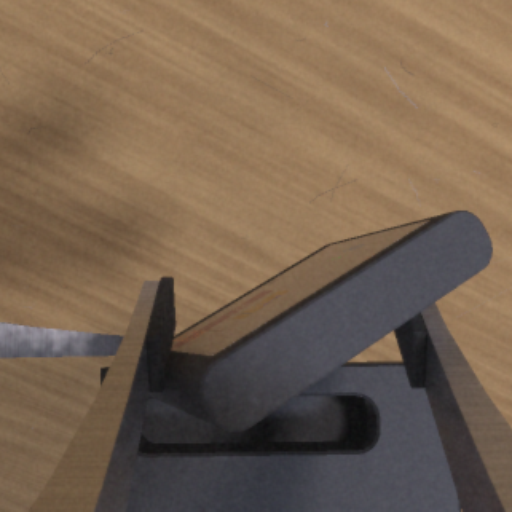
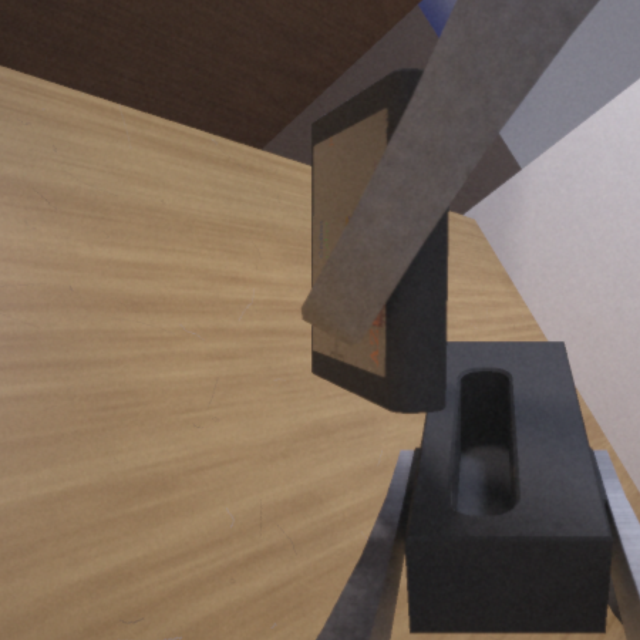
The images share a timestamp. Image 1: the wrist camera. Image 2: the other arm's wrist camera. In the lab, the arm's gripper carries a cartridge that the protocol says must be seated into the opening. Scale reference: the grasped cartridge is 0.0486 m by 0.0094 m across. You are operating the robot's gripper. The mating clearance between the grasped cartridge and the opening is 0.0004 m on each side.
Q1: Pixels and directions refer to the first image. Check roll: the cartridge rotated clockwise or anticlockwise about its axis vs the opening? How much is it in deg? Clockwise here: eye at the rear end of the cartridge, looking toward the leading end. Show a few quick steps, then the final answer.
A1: Across its leading end, its midline runs from [240, 295] to [264, 338]
Matched to the opening, that would run from [252, 292] to [252, 342]
So it's rolled about 29° anticlockwise
Final answer: 29° anticlockwise

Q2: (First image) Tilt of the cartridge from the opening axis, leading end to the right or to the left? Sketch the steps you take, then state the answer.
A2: Leading end at [252, 317]
30 mm back along its center line: [307, 314]
If it were straight, that would be at [248, 311]
The difference has a component of 58.7 px to the right
At about 6.29 px/mm, that's 58.7 / 6.29 = 9.3 mm
Its rear end leans asin(9.3 / 30) = 18° that way, so its leading end points to the left
Final answer: Left

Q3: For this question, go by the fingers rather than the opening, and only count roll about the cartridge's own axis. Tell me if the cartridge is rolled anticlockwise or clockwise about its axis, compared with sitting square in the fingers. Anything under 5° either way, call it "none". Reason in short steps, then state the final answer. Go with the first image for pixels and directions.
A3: Across its leading end, its midline runs from [240, 295] to [264, 338]
Square in the fingers, that would run from [252, 292] to [252, 342]
So it's rolled about 29° anticlockwise
Final answer: Anticlockwise

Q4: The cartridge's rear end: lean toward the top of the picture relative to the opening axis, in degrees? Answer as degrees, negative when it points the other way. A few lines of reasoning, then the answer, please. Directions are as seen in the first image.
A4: Leading end at [252, 317]
30 mm back along its center line: [307, 314]
If it were straight, that would be at [248, 311]
The difference has a component of 3.1 px toward the bottom of the picture
At about 6.46 px/mm, that's 3.1 / 6.46 = 0.5 mm
Its rear end leans asin(0.5 / 30) = 1° that way, so its leading end points toward the top of the picture
Final answer: -1

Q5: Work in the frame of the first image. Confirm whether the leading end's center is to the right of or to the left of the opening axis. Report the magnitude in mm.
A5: 0.2 mm right

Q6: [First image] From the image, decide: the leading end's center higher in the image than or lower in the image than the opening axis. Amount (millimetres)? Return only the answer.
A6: 20.4 mm higher

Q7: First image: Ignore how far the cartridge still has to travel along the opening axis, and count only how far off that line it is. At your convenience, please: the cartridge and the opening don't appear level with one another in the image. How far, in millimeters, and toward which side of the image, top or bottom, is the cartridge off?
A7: Toward the top, 20.4 mm

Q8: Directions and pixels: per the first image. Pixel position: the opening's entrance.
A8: [251, 424]

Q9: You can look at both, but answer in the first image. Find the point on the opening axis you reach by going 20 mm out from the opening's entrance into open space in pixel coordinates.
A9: [249, 436]

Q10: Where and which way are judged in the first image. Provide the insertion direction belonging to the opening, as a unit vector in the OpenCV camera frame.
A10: [0.01, 0.26, 0.97]

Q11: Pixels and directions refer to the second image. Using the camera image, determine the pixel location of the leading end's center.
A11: [369, 388]

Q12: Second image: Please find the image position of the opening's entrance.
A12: [484, 428]

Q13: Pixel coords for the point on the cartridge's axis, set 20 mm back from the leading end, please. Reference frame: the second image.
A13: [370, 276]

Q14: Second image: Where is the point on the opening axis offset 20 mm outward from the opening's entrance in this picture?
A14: [484, 326]

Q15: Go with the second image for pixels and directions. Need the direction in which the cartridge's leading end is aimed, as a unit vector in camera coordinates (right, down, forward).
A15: [-0.02, 1.00, 0.08]

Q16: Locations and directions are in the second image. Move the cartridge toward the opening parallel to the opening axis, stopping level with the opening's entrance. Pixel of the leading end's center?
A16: [372, 426]

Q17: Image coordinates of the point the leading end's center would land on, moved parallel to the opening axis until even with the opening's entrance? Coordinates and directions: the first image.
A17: [253, 318]

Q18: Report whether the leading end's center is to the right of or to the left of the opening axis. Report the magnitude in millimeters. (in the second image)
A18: 20.3 mm left

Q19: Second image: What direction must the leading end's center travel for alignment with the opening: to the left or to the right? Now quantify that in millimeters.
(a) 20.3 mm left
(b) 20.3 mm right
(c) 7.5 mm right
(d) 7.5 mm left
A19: b
